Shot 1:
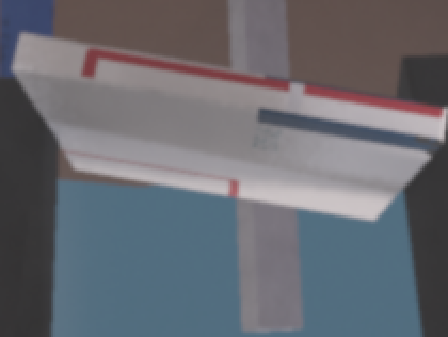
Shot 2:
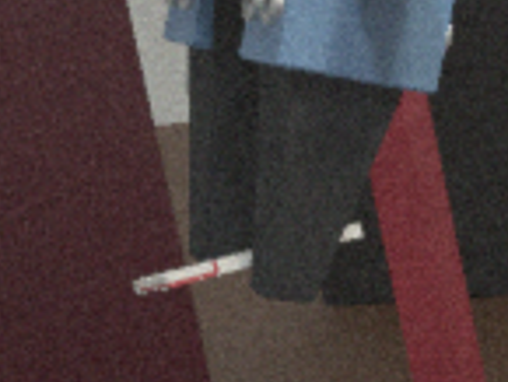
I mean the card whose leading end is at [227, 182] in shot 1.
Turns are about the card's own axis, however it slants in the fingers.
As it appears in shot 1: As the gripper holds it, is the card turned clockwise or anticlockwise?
clockwise
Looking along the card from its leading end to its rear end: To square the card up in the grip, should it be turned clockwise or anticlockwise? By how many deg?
clockwise, 13.1 degrees
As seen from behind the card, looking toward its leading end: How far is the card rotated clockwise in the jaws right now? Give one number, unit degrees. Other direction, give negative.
13.1
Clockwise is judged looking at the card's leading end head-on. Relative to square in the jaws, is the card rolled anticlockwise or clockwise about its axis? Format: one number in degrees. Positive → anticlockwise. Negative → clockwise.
13.1
